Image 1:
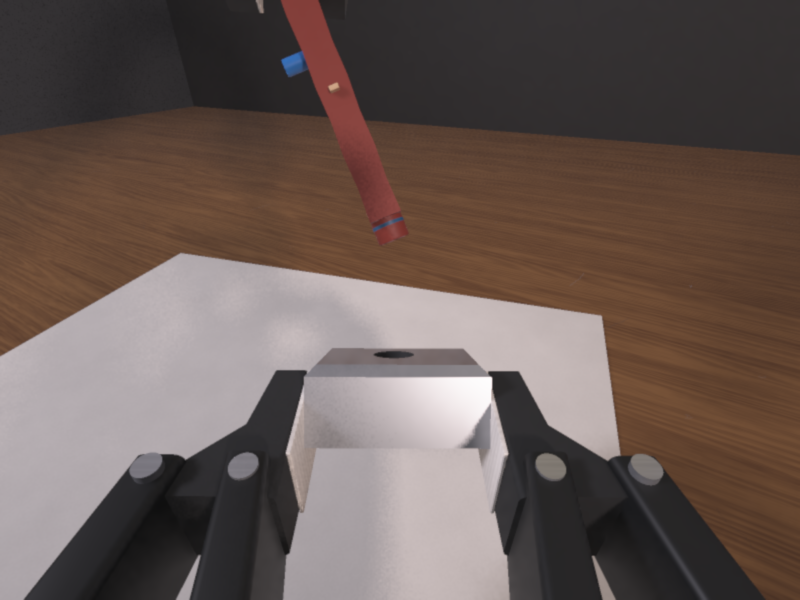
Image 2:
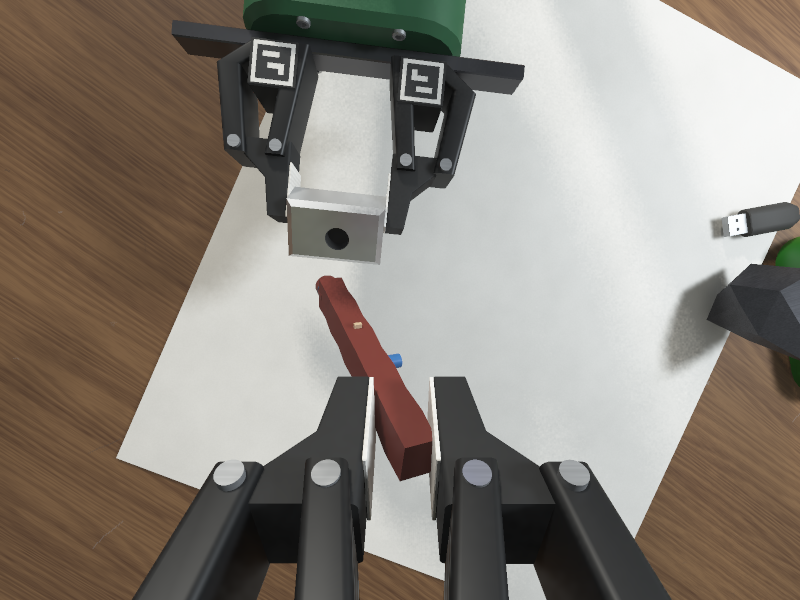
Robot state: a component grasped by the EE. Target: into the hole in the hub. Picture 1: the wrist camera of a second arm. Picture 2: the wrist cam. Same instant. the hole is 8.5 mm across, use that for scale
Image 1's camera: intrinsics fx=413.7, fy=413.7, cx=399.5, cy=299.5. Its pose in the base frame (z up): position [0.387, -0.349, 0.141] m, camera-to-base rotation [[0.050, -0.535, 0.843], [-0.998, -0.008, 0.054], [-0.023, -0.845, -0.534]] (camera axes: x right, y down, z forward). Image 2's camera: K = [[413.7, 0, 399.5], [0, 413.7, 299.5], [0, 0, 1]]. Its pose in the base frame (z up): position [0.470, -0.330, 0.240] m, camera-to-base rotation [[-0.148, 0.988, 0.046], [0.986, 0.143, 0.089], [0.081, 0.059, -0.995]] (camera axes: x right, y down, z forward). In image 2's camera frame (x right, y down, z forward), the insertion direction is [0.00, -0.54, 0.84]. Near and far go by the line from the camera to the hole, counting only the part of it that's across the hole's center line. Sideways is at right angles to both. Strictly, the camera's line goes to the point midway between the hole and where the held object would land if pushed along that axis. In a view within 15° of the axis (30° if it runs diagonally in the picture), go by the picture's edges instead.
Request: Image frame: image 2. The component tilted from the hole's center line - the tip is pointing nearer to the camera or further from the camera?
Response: Further
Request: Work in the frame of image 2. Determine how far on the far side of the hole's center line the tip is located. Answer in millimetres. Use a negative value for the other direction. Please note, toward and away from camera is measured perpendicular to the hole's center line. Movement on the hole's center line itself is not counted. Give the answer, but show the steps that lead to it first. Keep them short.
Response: Image 2: tip at (326, 284), hole at (337, 239)
Image 1: tip at (394, 240), hole at (393, 354)
Let g be the gap along the axis, d the offset away from image 2's camera, and s the offset to the right in image 2
s ≈ 1.2 mm
In image 2 it looks 15.5 mm out along the axis: 0.43 g + 0.9 d - 0.01 s = 15.5
In image 1 it looks 26.4 mm out along the axis: 0.98 g + 0.17 d + 0.04 s = 26.4
Solving: g = 26.1 mm, d = 4.8 mm
Answer: +4.8
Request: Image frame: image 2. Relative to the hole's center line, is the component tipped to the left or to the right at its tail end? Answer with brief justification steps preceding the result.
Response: Tip at (326, 284)
50 mm back along its center line: (376, 381)
If it were straight, that would be at (293, 394)
The difference has a component of 75.5 px to the right
At about 4.27 px/mm, that's 75.5 / 4.27 = 17.7 mm
Its tail end leans asin(17.7 / 50) = 21° that way, so its tip points to the left
Answer: Right
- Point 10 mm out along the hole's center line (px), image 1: (393, 309)
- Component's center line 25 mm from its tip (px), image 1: (353, 136)
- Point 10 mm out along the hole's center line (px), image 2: (333, 250)
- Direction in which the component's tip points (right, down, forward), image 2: [-0.38, -0.49, 0.79]
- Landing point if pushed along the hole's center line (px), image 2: (336, 250)
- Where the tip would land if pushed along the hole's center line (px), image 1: (394, 350)
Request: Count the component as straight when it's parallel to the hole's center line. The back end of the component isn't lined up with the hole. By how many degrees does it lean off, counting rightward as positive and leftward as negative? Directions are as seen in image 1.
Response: -22°
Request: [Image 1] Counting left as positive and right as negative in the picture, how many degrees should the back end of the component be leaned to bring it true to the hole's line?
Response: -22°
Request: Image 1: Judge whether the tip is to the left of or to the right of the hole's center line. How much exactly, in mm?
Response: 0.1 mm right
